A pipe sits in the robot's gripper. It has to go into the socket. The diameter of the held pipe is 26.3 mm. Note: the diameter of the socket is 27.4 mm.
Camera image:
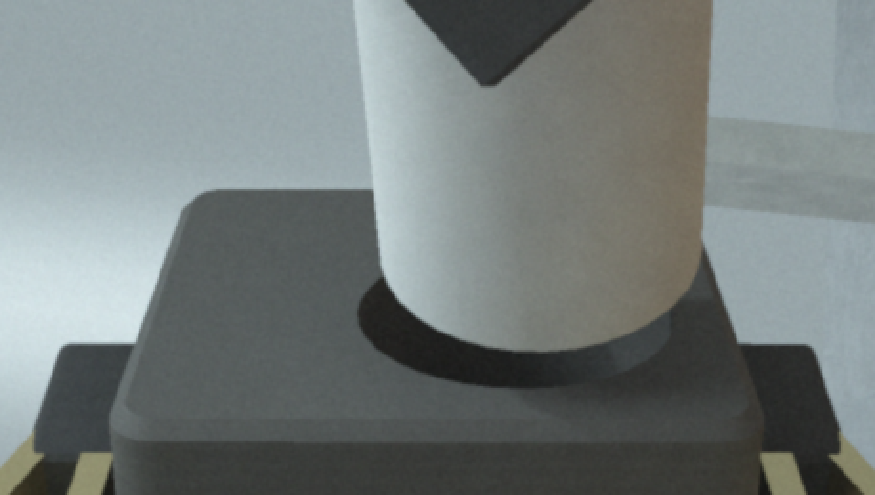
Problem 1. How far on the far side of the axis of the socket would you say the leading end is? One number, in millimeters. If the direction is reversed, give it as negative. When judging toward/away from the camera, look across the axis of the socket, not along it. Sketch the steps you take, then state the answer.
Leading end at (539,242), socket at (514,311)
Gap along the axis ≈ 8.8 mm
Pushed straight in, it lands at (537,337)
Its miss has a component of 25.2 px to the near side
Scale that way ≈ 5.32 px/mm
Offset = 25.2 / 5.32 = 4.7 mm
Final answer: -4.7
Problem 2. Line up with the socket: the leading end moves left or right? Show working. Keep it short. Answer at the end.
Leading end at (539,242), socket at (514,311)
Gap along the axis ≈ 8.8 mm
Pushed straight in, it lands at (537,337)
Its miss has a component of 23.0 px right
Scale that way ≈ 11.72 px/mm
Offset = 23.0 / 11.72 = 2.0 mm
Final answer: left
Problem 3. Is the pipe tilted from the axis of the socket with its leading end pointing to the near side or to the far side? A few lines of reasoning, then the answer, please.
If it were straight, the pipe would be seen about 66° from end-on
It's seen about 51° from end-on
Its rear end leans 66 - 51 = 15° to the near side, so its leading end points to the far side
Final answer: far side
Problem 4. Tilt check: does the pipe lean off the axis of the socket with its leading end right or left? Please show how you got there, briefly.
Leading end at (539,242)
10 mm back along its center line: (536,143)
If it were straight, that would be at (542,128)
The difference has a component of 5.8 px left
At about 12.65 px/mm, that's 5.8 / 12.65 = 0.5 mm
Its rear end leans asin(0.5 / 10) = 3° that way, so its leading end points right
Final answer: right
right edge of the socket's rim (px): (673,315)
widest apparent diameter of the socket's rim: 315 px
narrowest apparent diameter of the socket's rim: 141 px
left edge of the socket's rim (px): (358,307)
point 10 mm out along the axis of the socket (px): (517,205)
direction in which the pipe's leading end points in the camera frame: [0.06, 0.79, 0.61]
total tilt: 15°
